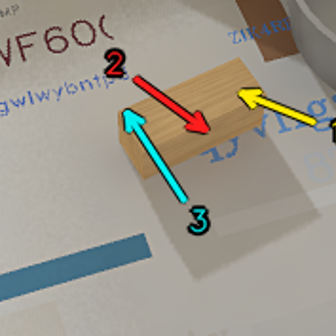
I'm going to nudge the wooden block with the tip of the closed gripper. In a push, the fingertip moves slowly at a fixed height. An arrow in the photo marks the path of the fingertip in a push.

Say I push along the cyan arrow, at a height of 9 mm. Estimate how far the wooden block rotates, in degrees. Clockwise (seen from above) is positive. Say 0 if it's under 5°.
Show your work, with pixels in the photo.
The push goes from (183, 199) to (127, 112).
In the photo, it goes mostly up.
The center of mass is at (191, 118).
The push's line passes left of the center of mass.
Pushing up, left of the center of mass, turns it clockwise.
Answer: 55
